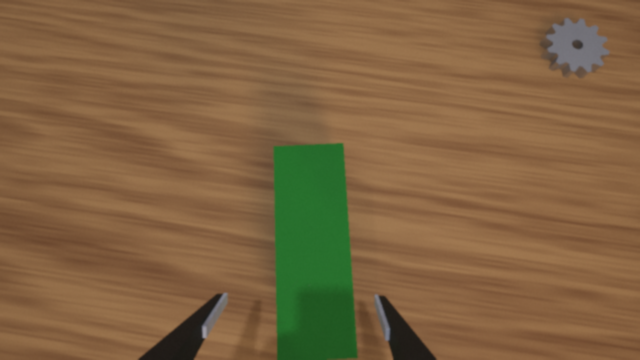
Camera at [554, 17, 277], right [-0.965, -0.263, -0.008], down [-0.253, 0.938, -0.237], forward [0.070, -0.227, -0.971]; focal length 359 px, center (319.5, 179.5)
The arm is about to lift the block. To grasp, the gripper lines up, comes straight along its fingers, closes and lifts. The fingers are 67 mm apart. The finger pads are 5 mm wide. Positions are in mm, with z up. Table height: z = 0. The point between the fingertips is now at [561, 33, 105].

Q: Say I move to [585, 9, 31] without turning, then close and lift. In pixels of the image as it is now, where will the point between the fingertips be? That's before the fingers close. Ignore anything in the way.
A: [282, 243]

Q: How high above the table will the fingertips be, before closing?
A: 31 mm

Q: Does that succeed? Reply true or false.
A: false
